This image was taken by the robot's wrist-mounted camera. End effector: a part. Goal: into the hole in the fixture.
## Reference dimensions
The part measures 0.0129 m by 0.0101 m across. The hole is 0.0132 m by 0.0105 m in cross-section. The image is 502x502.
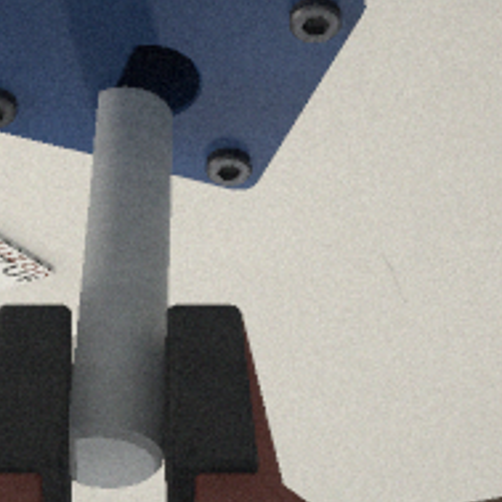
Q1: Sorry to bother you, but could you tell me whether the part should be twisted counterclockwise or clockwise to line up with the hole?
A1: Clockwise
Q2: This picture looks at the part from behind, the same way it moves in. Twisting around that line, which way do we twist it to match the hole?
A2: Clockwise.
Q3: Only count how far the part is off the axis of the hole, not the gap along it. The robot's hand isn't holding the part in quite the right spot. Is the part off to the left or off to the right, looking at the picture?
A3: It's off to the left.
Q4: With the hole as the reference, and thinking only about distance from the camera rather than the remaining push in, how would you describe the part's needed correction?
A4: Closer to the camera
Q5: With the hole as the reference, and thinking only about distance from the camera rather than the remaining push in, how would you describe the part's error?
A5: Further from the camera than the target
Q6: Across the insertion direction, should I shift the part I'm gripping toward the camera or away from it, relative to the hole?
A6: I should shift it toward the camera.
